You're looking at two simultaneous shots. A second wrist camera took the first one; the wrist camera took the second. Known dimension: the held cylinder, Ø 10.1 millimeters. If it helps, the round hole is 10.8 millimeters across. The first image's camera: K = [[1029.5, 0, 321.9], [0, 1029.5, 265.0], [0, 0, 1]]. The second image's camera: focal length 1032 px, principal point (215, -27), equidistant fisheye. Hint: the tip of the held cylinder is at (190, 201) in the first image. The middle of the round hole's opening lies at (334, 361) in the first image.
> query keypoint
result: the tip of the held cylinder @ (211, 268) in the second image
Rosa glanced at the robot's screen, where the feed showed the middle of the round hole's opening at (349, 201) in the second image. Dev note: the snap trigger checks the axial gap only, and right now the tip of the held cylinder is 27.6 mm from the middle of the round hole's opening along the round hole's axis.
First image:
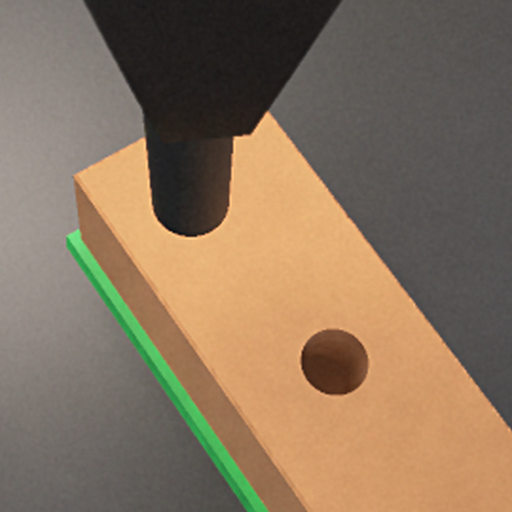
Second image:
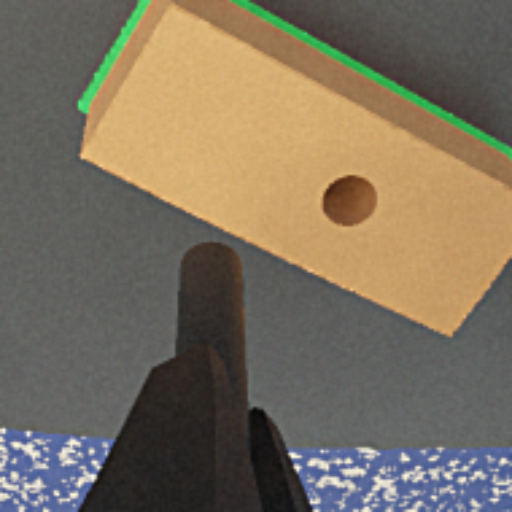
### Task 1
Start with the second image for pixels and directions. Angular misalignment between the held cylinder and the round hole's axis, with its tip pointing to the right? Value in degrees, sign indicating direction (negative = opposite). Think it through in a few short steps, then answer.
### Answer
Tip at (211, 268)
10 mm back along its center line: (211, 302)
If it were straight, that would be at (214, 300)
The difference has a component of 3.5 px to the left
At about 6.53 px/mm, that's 3.5 / 6.53 = 0.5 mm
Its rear end leans asin(0.5 / 10) = 3° that way, so its tip points to the right
Final answer: 3
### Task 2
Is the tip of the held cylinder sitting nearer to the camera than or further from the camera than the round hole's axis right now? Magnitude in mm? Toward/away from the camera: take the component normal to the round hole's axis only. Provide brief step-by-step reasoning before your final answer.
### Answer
The second image: tip at (211, 268), round hole at (349, 201)
The first image: tip at (190, 201), round hole at (334, 361)
Let g be the gap along the axis, d the offset away from the second image's camera, and s the offset to the right in the second image
s ≈ -26.1 mm
In the second image it looks 2.5 mm out along the axis: 0.47 g + 0.87 d + 0.12 s = 2.5
In the first image it looks 7.2 mm out along the axis: 0.33 g - 0.88 d + 0.35 s = 7.2
Solving: g = 27.4 mm, d = -8.3 mm
Final answer: nearer, 8.3 mm
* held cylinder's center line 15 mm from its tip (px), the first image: (189, 149)
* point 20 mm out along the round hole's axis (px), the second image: (369, 251)
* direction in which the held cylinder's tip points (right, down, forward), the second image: [0.00, -0.27, 0.96]
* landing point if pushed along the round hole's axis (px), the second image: (204, 194)
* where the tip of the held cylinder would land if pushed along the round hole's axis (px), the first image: (181, 275)
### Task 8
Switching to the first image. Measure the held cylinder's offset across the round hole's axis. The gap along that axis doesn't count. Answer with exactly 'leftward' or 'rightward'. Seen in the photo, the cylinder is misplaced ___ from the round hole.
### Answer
leftward
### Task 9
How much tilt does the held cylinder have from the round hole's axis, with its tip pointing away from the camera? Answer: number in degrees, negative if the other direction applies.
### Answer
2
